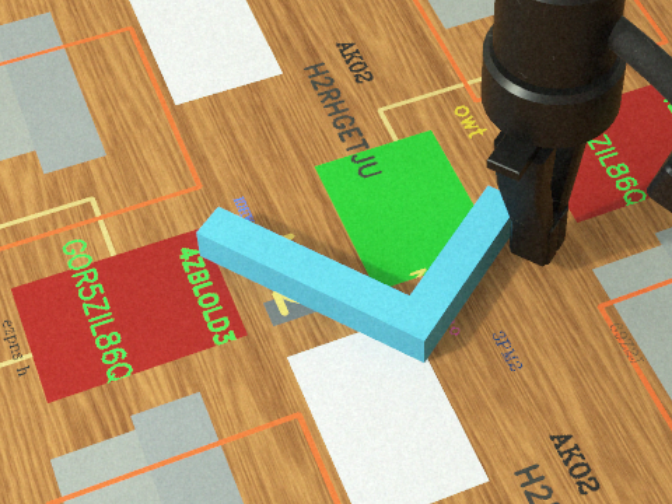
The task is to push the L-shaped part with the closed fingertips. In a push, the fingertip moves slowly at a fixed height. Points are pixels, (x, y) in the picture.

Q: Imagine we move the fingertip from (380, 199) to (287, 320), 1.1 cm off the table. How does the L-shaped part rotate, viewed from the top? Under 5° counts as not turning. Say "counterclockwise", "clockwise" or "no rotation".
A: counterclockwise
